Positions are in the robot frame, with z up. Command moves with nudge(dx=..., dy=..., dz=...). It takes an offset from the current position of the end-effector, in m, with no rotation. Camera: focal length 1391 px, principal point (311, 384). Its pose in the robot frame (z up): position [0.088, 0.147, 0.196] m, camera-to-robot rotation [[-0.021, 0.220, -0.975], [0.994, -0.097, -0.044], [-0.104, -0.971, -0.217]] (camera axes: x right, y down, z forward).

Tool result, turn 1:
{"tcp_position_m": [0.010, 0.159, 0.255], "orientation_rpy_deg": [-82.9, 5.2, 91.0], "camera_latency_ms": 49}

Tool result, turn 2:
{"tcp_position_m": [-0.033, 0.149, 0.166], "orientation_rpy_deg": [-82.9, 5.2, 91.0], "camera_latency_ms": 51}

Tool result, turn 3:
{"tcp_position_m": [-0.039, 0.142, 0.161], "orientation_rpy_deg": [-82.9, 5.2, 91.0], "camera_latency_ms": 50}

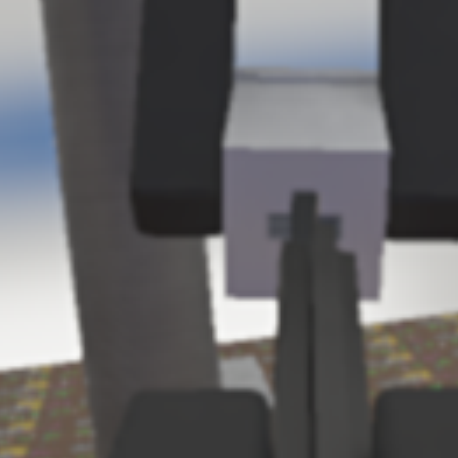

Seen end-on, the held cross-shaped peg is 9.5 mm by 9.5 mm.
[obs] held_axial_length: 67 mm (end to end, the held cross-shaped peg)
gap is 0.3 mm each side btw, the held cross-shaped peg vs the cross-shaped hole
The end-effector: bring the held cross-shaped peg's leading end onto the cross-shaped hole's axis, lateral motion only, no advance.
nudge(dx=0.000, dy=-0.002, dz=0.000)
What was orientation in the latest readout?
[-82.9, 5.2, 91.0]
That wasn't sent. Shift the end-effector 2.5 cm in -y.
nudge(dx=0.000, dy=-0.025, dz=0.000)
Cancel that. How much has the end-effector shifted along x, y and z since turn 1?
[-0.049, -0.017, -0.094]
